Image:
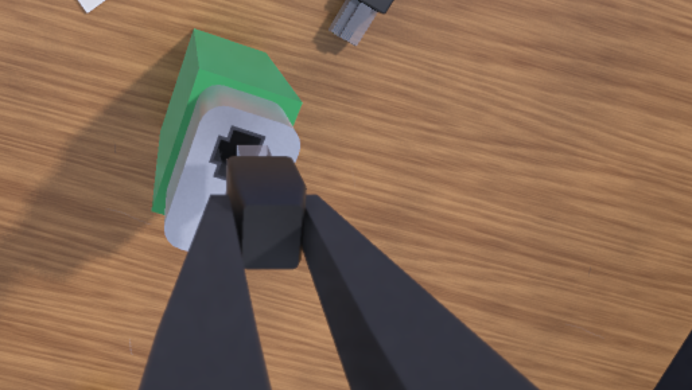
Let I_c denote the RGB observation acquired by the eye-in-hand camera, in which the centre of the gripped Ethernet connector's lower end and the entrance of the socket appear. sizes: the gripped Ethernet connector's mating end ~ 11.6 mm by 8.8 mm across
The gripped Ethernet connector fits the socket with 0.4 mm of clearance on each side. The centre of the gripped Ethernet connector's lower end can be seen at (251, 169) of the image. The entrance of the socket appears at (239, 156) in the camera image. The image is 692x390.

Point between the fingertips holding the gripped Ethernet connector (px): (261, 210)
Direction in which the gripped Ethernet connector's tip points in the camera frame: [0.00, -0.37, 0.93]
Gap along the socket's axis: 19.6 mm
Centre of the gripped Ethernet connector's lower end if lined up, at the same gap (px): (246, 183)
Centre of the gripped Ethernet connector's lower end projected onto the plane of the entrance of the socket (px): (243, 144)
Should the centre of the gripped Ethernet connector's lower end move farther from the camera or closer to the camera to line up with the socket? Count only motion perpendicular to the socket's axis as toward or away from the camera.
Farther
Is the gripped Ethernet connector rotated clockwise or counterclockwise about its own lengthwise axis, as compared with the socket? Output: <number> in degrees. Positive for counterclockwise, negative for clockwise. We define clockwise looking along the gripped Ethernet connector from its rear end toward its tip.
+18
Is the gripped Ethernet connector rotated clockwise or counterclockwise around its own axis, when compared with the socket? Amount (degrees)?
Counterclockwise, 18°
